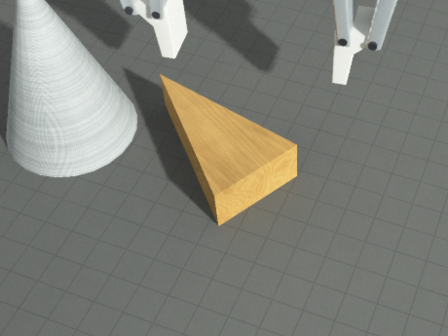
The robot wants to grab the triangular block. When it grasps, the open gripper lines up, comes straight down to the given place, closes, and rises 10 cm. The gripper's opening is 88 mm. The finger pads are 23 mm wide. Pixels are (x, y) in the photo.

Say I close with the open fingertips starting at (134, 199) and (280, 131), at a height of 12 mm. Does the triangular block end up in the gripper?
Yes
